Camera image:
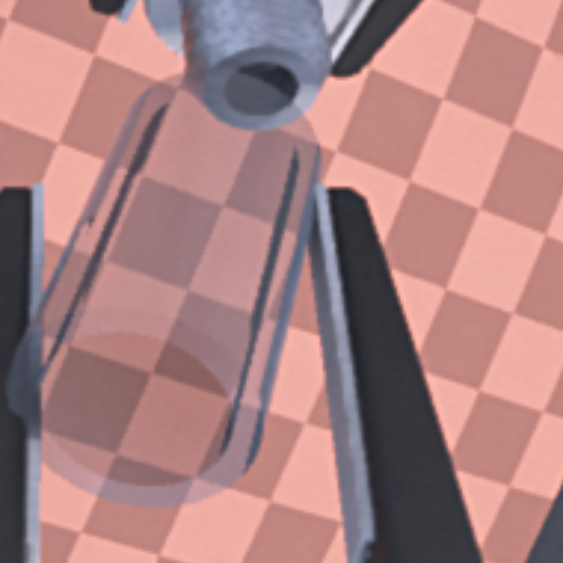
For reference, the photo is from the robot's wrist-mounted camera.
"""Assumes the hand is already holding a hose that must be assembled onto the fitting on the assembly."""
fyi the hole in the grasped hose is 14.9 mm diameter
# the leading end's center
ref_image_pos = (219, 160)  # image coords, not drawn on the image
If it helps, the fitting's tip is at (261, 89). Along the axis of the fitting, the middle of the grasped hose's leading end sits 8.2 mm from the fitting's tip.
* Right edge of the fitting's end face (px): (319, 82)
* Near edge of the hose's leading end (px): (214, 67)
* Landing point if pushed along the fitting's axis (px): (213, 98)
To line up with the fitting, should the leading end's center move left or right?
Right
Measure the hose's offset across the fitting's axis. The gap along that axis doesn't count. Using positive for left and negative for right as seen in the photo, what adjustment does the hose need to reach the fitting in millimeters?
-5 mm
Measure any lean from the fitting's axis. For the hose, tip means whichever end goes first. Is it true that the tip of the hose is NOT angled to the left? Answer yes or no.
yes
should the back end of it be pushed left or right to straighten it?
right
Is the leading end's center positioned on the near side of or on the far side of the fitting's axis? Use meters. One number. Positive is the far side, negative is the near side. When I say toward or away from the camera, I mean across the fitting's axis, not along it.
0.000
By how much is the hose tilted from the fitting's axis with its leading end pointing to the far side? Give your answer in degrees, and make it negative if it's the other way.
16.8
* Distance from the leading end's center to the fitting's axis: 0.005 m
